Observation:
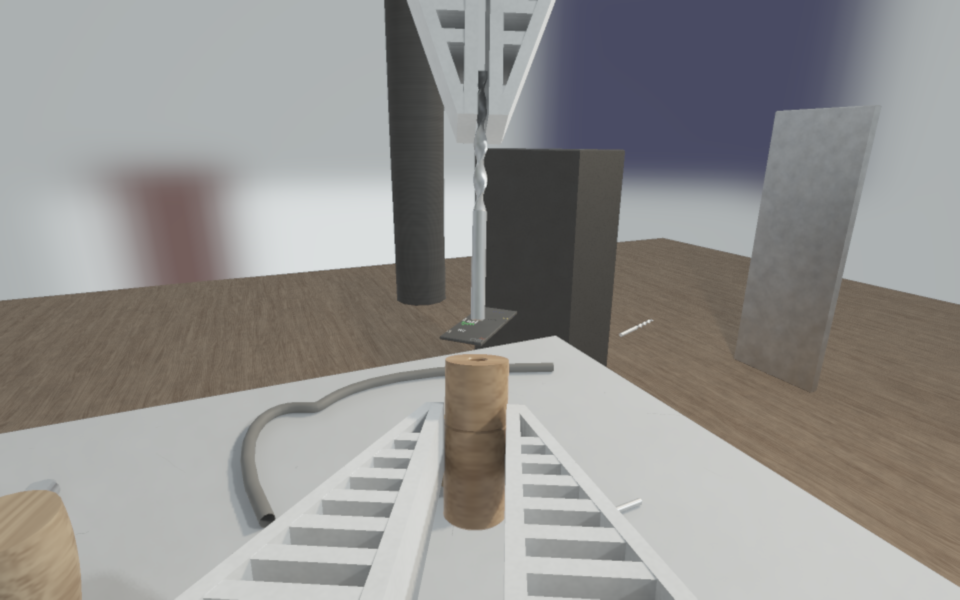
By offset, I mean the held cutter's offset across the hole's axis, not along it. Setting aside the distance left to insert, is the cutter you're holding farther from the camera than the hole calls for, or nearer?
Nearer
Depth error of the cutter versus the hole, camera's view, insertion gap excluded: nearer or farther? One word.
nearer
